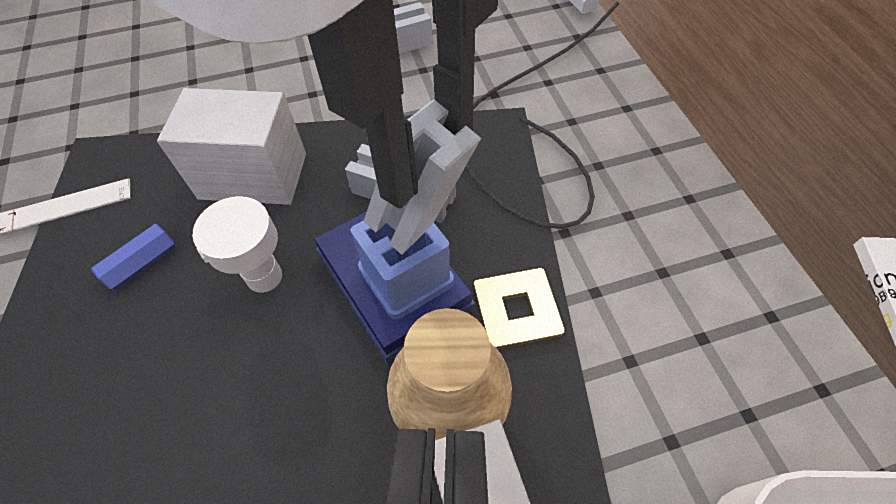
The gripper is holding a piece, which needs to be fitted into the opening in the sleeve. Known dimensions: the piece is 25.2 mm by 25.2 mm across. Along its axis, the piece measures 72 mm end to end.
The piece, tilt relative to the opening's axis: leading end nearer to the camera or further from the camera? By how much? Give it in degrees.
further, 7°
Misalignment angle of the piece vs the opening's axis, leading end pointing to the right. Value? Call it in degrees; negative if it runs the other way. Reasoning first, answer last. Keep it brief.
Leading end at [398, 224]
50 mm back along its center line: [424, 165]
If it were straight, that would be at [386, 156]
The difference has a component of 36.5 px to the right
At about 2.36 px/mm, that's 36.5 / 2.36 = 15.5 mm
Its rear end leans asin(15.5 / 50) = 18° that way, so its leading end points to the left
Answer: -18
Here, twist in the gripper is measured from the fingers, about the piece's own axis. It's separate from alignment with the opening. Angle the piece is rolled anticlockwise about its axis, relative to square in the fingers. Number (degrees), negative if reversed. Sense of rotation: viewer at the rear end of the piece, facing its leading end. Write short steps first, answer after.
Across its leading end, its midline runs from [381, 209] to [415, 239]
Square in the fingers, that would run from [380, 209] to [415, 238]
So it's rolled about 1° clockwise
Answer: -1
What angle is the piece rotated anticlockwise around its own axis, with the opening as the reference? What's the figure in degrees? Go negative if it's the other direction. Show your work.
Across its leading end, its midline runs from [381, 209] to [415, 239]
Matched to the opening, that would run from [386, 206] to [409, 242]
So it's rolled about 20° anticlockwise
Answer: 20
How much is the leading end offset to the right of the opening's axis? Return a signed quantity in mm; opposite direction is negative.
0.6
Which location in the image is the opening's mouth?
[399, 236]
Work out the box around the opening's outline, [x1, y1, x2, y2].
[366, 210, 432, 263]
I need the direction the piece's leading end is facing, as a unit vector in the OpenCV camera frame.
[-0.31, 0.45, 0.84]
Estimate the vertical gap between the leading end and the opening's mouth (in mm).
10.2 mm
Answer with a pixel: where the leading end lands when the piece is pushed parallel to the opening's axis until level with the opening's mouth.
[400, 235]
